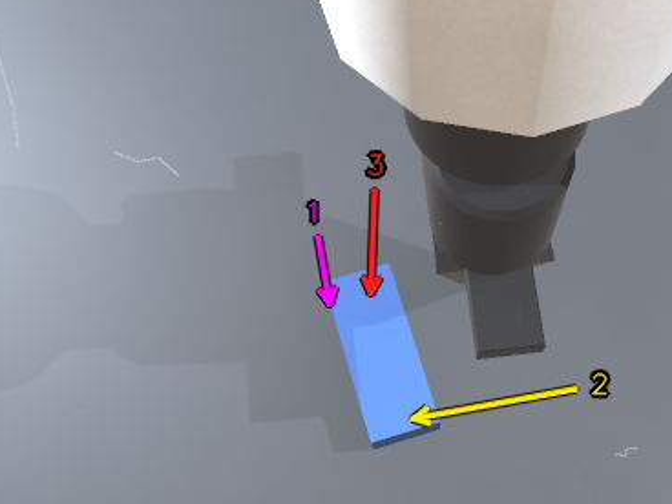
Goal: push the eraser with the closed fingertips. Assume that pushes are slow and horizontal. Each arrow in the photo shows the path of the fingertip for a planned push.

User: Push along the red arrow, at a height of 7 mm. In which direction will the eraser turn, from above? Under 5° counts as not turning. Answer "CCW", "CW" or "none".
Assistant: none
